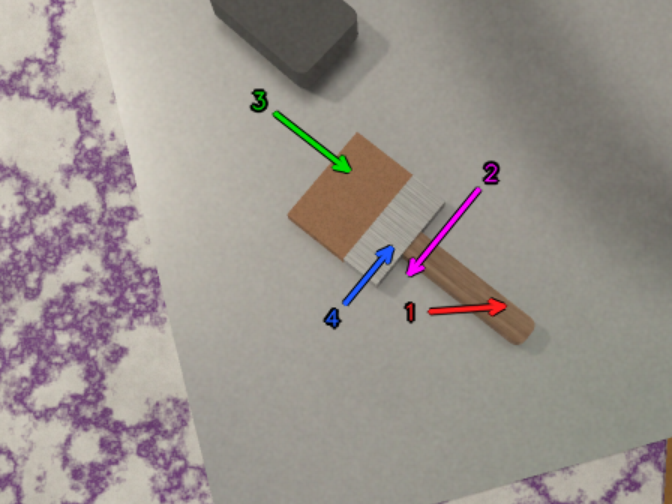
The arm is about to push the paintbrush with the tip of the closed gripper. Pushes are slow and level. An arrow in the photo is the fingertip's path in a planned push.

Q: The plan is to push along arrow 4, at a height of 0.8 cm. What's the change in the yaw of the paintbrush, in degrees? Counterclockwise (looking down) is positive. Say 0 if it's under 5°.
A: 0
